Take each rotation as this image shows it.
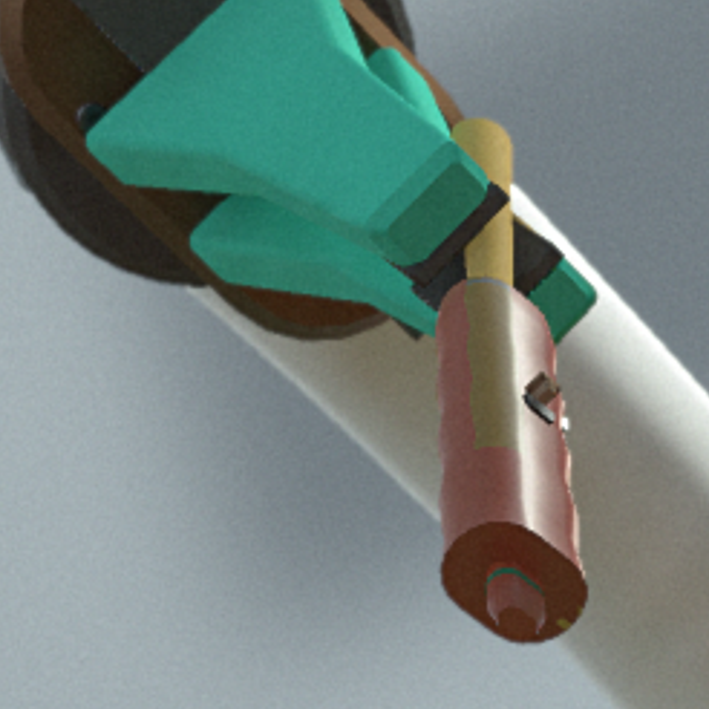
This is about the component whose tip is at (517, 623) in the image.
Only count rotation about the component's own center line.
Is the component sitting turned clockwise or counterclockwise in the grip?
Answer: Counterclockwise
